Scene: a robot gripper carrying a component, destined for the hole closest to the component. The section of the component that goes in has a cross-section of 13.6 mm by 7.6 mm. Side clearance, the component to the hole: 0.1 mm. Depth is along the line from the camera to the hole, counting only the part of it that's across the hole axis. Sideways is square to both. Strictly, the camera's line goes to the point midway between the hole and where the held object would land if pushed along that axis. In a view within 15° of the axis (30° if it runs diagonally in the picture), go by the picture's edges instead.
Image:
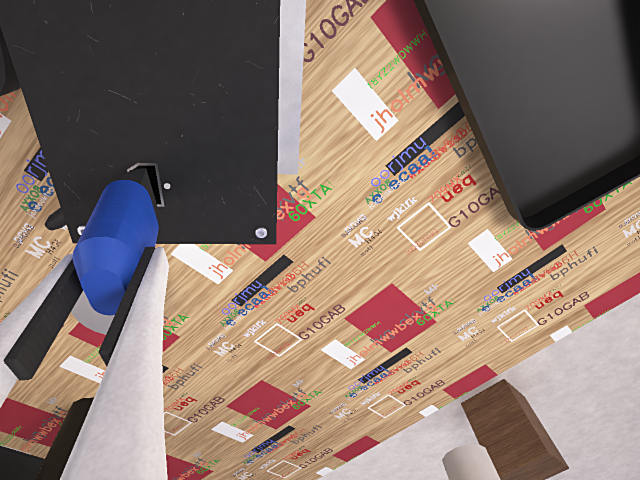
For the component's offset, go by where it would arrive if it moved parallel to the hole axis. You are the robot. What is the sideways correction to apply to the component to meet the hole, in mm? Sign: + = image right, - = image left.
+0.9 mm
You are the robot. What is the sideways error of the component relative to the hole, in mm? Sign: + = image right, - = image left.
-0.9 mm
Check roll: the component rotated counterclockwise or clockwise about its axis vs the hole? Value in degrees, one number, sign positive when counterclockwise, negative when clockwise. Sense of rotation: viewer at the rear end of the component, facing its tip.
6
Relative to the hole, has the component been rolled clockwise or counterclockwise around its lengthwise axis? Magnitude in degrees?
counterclockwise, 6°
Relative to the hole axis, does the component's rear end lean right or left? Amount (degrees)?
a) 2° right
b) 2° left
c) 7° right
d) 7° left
c
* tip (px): [139, 189]
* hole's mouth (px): [145, 185]
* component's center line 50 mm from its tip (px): [106, 289]
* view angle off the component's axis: 26°
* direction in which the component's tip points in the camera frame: [-0.25, -0.53, 0.81]
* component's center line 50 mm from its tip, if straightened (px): [68, 293]
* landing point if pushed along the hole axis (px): [142, 184]
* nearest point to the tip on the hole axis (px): [142, 189]
